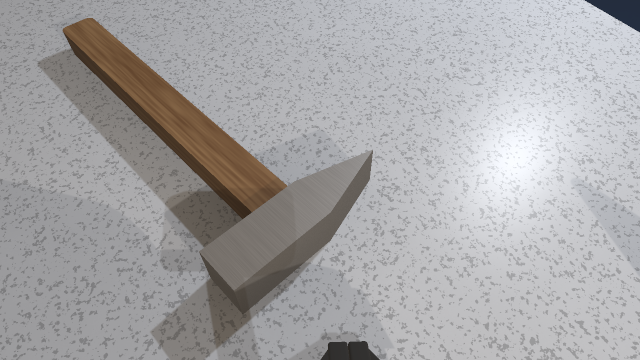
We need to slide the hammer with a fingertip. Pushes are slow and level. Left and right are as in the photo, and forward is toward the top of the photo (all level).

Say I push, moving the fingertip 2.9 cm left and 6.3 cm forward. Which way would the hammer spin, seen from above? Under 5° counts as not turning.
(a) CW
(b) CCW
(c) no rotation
c

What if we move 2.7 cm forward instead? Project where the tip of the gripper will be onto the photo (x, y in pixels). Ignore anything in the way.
(346, 296)

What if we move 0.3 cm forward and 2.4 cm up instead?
(349, 329)
